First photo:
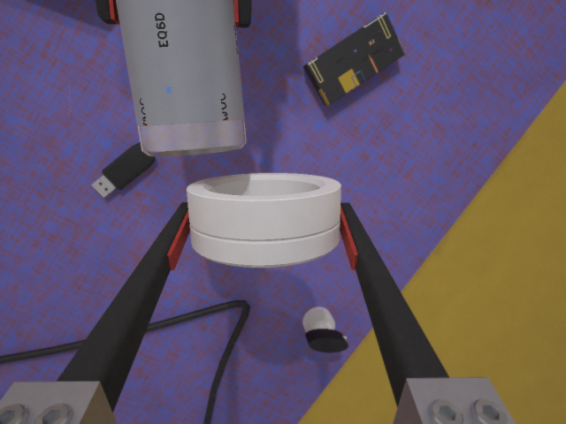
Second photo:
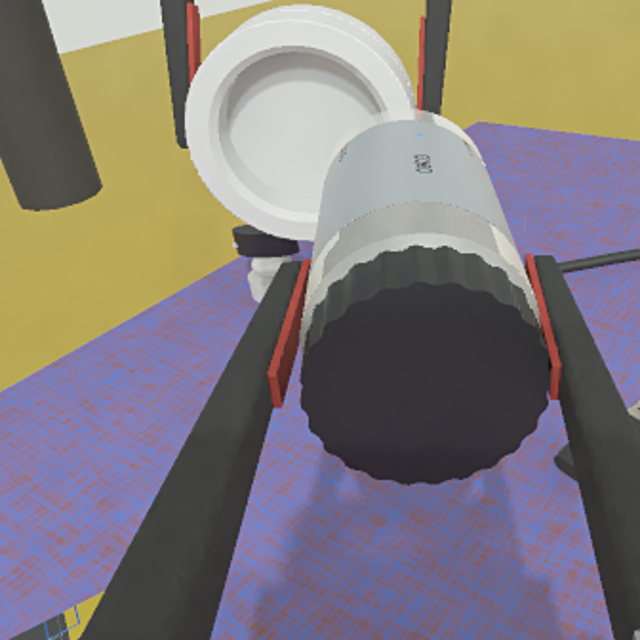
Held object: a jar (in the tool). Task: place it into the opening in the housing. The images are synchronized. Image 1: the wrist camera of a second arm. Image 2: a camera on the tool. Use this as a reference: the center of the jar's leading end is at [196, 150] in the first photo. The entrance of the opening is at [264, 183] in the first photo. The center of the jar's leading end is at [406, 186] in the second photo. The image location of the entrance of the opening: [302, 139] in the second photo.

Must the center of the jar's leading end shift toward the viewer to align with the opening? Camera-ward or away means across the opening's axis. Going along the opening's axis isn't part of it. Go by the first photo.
Yes
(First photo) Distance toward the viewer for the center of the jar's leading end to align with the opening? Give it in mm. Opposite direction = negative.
10.8
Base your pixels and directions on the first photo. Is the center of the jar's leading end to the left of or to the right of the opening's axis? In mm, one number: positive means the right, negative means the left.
-27.0
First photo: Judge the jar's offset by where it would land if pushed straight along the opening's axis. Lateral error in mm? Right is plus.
-27.0 mm
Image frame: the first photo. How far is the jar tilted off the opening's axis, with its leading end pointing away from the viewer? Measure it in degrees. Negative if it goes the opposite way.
0
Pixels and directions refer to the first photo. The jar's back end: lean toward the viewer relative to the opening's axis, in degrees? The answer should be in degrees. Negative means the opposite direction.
0
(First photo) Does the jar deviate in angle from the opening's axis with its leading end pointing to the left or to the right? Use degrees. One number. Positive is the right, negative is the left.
3
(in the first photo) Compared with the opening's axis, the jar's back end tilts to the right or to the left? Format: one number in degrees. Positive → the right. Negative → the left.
-3
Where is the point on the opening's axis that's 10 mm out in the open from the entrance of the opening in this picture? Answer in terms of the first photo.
[264, 158]
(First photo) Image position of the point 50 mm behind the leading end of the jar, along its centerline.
[179, 16]
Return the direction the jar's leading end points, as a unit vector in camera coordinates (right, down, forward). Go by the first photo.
[0.06, 0.96, 0.26]
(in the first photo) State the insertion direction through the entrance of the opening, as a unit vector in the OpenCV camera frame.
[0.01, 0.97, 0.25]
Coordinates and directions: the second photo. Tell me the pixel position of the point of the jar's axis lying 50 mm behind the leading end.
[416, 278]
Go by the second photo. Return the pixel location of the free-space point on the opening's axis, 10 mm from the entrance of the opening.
[296, 152]
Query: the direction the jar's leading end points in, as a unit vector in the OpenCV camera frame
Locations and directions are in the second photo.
[-0.10, -0.49, 0.87]
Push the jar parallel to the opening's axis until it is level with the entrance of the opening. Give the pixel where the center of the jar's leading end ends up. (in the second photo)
[406, 168]
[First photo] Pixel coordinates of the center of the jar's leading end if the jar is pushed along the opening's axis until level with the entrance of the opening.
[198, 181]
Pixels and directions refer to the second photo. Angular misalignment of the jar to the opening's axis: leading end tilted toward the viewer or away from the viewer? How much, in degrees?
Away, 1°
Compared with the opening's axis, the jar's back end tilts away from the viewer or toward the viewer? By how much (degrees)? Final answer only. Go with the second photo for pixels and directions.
Toward, 1°
